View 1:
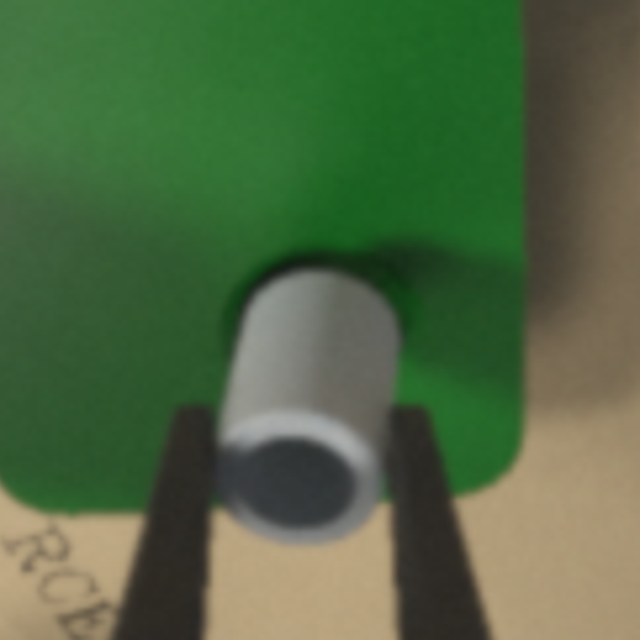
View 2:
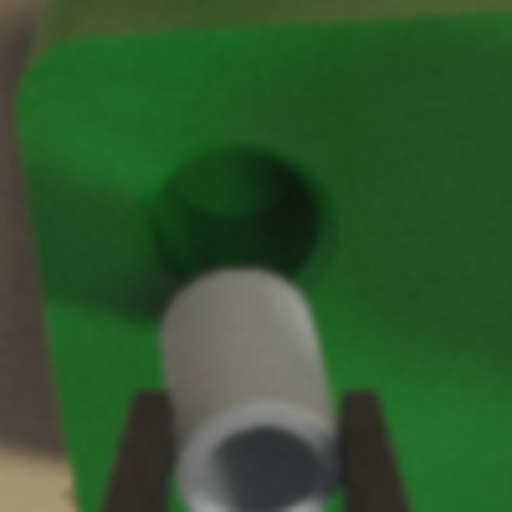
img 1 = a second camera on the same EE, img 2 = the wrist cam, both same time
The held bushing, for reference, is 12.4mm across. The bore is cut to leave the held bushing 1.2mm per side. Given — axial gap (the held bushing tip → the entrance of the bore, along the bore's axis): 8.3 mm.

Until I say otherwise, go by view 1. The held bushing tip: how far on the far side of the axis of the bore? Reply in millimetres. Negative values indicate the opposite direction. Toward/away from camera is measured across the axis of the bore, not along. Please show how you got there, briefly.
View 1: tip at [321, 338], bore at [323, 332]
View 2: tip at [236, 334], bore at [234, 234]
Let g be the gap along the axis, d the offset away from view 1's camera, and s the offset to the right in view 1
s ≈ -0.2 mm
In view 1 it looks 0.4 mm out along the axis: 0.54 g + 0.84 d = 0.4
In view 2 it looks 8.3 mm out along the axis: 0.5 g - 0.87 d + 0.04 s = 8.3
Solving: g = 8.2 mm, d = -4.8 mm
Answer: -4.8
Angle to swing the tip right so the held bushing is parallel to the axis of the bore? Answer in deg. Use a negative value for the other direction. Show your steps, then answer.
Tip at [321, 338]
10 mm back along its center line: [308, 410]
If it were straight, that would be at [322, 409]
The difference has a component of 13.9 px left
At about 13.3 px/mm, that's 13.9 / 13.3 = 1.0 mm
Its rear end leans asin(1.0 / 10) = 6° that way, so its tip points right
Answer: -6
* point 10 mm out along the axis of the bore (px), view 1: [324, 399]
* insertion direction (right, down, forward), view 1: [0.00, -0.43, 0.90]
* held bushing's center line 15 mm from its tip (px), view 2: [255, 440]
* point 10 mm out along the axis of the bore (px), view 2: [232, 296]
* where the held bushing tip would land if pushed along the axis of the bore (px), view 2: [237, 282]
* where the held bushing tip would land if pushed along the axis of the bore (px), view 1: [320, 285]
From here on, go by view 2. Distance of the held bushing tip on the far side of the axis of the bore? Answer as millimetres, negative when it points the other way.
4.8
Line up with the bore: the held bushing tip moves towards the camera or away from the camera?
towards
